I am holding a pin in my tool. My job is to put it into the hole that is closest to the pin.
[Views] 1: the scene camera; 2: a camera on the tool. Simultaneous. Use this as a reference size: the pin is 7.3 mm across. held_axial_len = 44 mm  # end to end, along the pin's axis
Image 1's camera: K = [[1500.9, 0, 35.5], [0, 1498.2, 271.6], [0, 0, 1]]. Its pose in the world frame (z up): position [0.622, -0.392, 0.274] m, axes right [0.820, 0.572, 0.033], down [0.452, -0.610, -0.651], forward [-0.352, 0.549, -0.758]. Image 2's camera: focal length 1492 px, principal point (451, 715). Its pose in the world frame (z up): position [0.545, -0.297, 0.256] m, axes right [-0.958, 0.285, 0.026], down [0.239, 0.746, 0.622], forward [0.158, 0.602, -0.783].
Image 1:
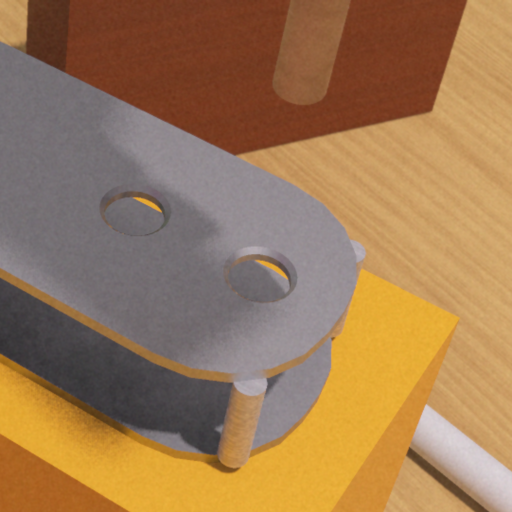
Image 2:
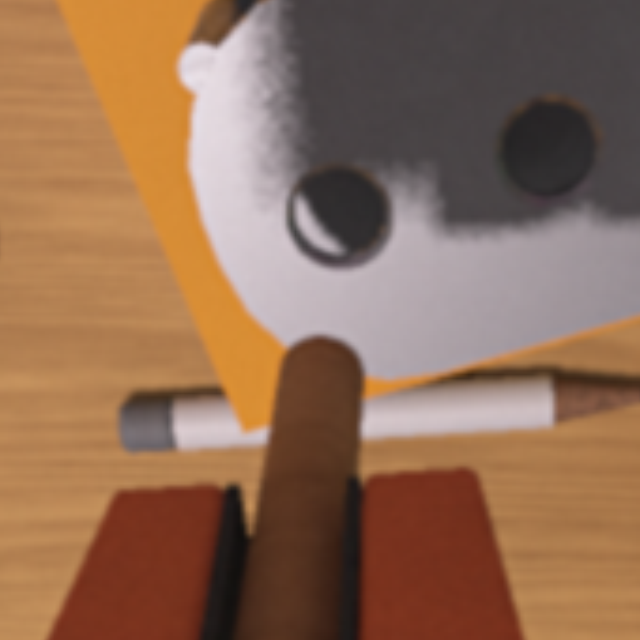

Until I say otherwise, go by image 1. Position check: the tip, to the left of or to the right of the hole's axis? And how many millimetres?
0.4 mm left
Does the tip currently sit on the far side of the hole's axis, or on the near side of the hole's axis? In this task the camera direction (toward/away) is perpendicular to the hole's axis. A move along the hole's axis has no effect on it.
near side
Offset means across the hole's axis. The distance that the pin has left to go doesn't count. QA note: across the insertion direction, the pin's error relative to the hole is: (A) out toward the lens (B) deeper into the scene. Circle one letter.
A
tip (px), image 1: (299, 86)
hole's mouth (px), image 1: (260, 274)
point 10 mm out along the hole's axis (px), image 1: (270, 230)
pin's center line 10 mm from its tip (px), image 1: (313, 28)
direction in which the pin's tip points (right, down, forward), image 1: [-0.05, 0.65, 0.76]
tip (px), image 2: (322, 375)
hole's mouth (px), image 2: (339, 217)
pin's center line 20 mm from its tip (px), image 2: (307, 497)
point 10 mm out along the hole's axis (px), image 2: (336, 253)
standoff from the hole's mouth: 39.7 mm
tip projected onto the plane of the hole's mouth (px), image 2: (337, 208)
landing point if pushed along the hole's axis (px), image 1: (256, 277)
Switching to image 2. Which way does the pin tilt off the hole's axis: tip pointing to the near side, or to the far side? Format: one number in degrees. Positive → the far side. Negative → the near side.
-1
